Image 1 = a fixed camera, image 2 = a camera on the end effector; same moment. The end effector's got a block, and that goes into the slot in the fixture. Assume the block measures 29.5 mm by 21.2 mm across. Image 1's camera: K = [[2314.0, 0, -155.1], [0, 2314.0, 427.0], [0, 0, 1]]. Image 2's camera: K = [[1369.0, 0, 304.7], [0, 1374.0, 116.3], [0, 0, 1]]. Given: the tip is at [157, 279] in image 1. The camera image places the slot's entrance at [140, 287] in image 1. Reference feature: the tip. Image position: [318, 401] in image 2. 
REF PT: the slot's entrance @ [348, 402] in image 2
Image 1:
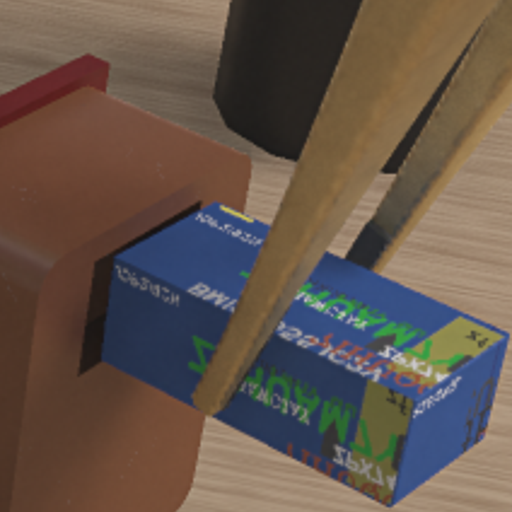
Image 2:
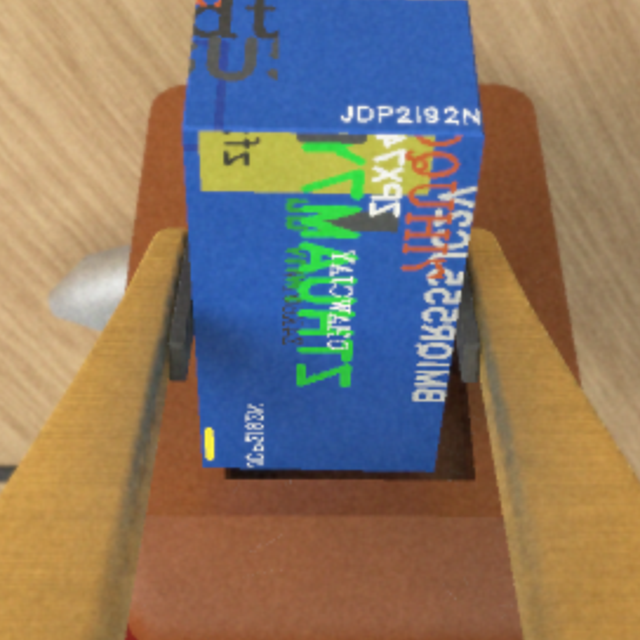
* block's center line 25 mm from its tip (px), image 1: [273, 335]
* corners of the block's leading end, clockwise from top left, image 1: [113, 255], [214, 200], [198, 301], [99, 359]
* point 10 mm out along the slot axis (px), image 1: [186, 310]
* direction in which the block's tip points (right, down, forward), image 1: [-0.73, -0.42, 0.55]
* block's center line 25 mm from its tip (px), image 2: [323, 280]
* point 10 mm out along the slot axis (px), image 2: [349, 356]
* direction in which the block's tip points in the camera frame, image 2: [-0.02, 0.72, 0.69]
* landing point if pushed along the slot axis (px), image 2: [318, 404]
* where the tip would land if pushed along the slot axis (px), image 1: [153, 277]

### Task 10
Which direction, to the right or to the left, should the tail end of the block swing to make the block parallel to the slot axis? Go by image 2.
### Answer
left

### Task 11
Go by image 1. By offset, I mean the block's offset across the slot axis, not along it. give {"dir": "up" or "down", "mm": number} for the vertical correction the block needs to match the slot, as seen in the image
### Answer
{"dir": "down", "mm": 2.6}
